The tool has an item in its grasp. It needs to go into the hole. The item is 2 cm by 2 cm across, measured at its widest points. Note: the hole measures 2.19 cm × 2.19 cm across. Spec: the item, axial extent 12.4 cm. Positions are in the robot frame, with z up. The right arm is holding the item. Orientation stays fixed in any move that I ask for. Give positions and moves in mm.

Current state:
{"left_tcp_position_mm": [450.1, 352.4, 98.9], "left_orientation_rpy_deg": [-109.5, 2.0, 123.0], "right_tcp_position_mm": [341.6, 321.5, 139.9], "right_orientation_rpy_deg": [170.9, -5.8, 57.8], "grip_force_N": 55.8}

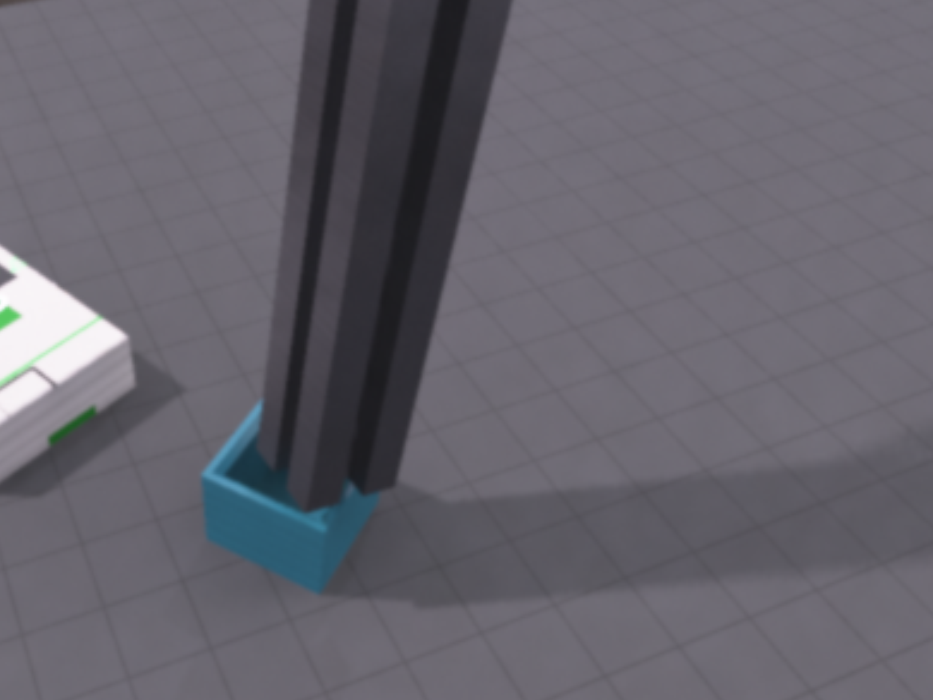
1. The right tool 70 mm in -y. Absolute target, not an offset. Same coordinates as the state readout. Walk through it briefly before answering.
Now at [341.6, 321.5, 139.9]
Move by [0.0, -70.0, 0.0]
x: 341.6 + 0.0 = 341.6
y: 321.5 - 70.0 = 251.5
z: 139.9 + 0.0 = 139.9
Final answer: [341.6, 251.5, 139.9]
